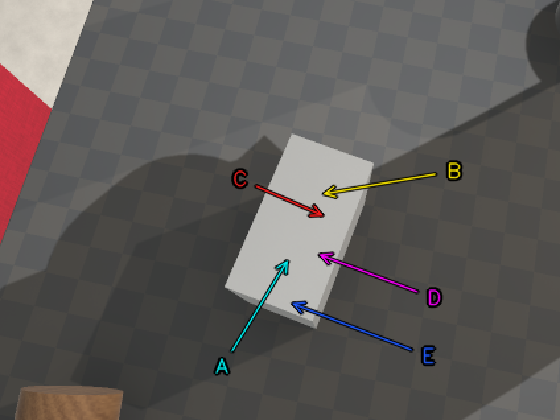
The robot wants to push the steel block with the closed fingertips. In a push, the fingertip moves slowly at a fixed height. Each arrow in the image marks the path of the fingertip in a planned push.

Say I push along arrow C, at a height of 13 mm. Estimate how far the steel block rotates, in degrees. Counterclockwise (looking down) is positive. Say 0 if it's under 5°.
-34
